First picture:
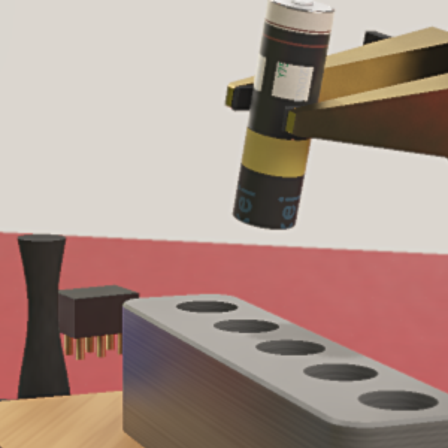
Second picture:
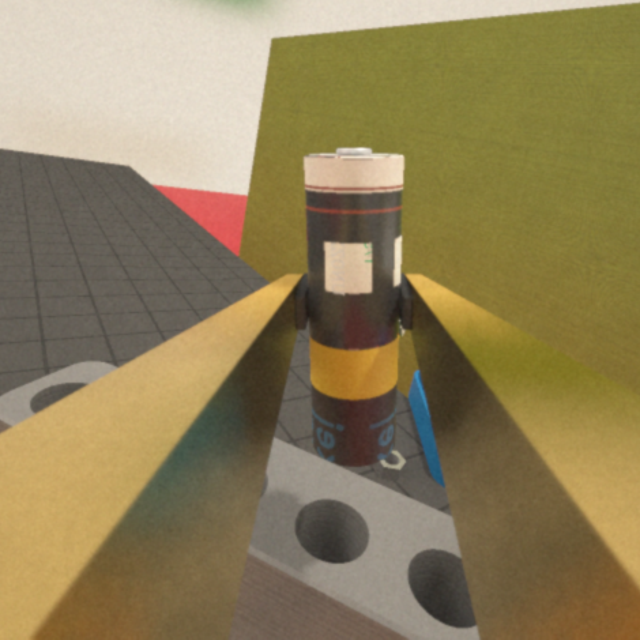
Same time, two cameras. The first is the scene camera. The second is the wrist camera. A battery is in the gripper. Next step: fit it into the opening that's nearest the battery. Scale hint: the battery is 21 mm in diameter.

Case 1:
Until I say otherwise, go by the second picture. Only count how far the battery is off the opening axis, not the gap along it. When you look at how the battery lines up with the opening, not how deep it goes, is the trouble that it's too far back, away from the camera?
No

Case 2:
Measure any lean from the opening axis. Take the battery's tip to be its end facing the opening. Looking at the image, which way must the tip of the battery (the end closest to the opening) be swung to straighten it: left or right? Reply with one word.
left

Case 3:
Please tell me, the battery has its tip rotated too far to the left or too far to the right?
Too far to the right.
